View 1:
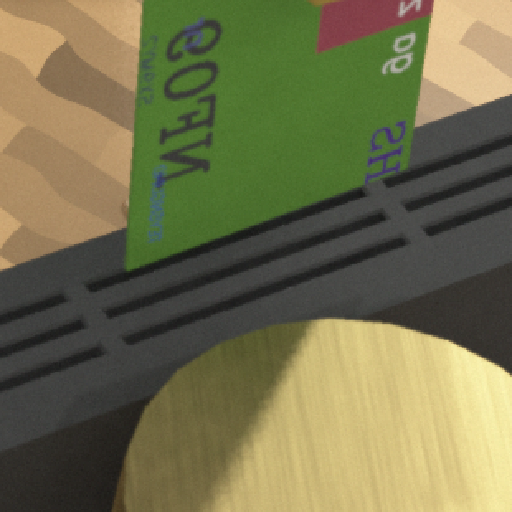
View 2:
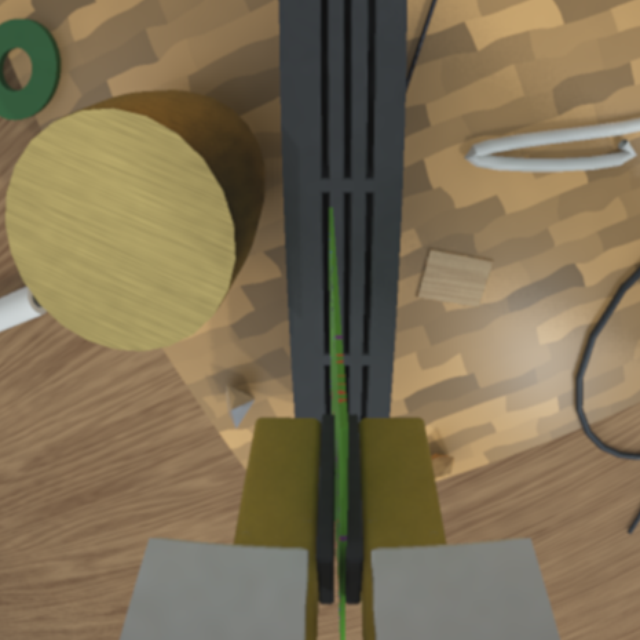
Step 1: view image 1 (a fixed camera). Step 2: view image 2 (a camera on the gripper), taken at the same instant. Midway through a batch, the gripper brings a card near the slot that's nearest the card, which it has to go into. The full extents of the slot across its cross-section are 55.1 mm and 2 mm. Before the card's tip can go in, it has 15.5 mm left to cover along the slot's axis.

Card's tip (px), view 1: (268, 218)
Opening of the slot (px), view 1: (268, 288)
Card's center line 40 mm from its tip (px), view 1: (289, 34)
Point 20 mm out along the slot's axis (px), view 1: (282, 205)
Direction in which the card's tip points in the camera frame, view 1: [-0.02, 0.75, 0.67]
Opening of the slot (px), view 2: (326, 279)
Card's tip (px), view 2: (331, 300)
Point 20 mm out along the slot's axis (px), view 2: (324, 310)
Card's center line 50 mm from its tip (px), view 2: (336, 413)
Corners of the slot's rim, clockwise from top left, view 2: (321, 194), (328, 194), (330, 353), (324, 353)
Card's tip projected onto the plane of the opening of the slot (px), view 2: (332, 277)
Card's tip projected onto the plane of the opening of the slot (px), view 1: (258, 282)

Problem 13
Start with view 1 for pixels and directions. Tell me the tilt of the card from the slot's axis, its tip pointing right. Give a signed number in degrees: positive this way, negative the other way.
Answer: 2

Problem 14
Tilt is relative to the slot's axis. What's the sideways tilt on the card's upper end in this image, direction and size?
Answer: Left, 2°

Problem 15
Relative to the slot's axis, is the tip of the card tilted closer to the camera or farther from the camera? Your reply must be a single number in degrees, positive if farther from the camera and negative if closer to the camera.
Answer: -1

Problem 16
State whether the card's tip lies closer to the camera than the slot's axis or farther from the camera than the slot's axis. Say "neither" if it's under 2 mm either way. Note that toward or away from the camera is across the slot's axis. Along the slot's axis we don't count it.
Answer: neither

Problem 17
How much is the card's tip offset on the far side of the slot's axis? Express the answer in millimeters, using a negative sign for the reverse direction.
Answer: 1

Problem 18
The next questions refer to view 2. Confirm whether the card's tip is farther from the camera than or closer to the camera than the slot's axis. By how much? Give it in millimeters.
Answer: Closer, 1 mm

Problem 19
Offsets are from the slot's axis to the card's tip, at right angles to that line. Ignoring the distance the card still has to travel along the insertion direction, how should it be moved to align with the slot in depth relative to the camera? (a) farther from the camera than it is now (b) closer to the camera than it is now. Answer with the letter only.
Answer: a
